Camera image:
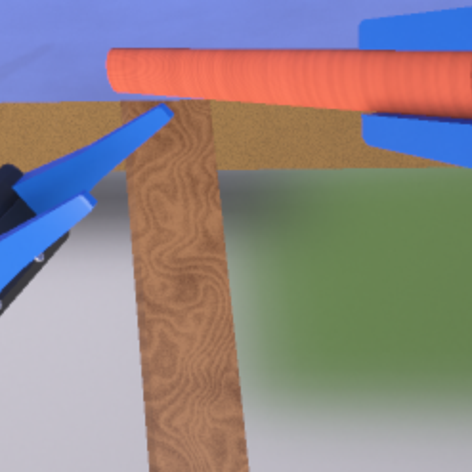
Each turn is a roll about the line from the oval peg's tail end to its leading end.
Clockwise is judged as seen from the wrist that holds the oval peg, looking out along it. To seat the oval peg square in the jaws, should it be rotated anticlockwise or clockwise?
clockwise
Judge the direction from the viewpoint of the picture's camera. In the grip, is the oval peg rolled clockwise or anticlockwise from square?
anticlockwise
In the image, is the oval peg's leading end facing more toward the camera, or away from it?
away
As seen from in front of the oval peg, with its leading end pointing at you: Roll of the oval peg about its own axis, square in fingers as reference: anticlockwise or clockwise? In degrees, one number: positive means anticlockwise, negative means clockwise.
-7
